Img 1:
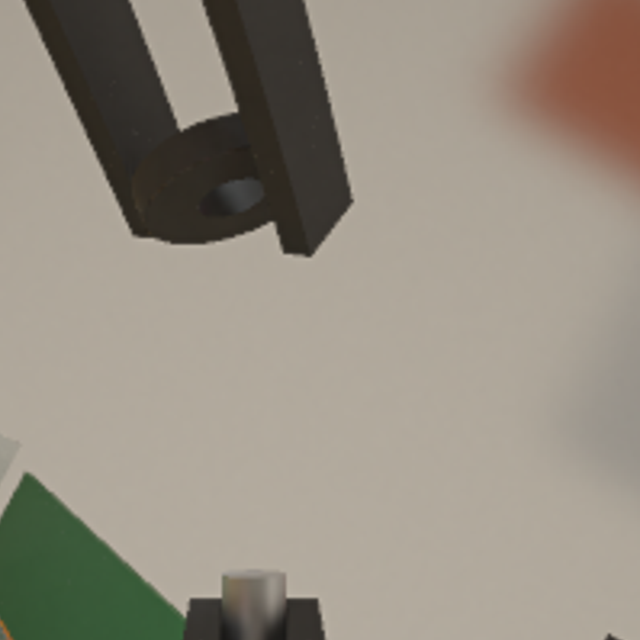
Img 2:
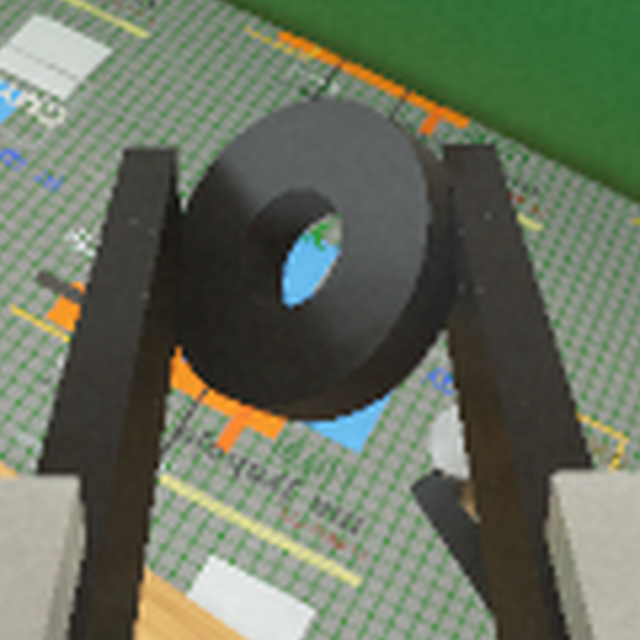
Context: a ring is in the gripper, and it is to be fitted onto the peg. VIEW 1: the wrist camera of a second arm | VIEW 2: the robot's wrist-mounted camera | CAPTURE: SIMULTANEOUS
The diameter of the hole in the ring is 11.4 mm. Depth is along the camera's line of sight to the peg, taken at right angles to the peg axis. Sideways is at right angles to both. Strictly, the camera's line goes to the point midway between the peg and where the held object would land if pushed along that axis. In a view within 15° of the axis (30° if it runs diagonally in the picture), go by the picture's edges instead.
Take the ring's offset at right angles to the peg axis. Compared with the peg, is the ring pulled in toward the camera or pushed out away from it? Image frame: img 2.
Pushed out

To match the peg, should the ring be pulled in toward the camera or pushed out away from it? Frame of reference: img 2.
Pulled in

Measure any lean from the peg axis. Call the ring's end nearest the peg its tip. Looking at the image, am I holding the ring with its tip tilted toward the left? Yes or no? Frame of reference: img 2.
No

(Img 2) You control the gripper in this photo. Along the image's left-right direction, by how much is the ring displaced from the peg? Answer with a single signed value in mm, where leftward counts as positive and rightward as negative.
+3.6 mm
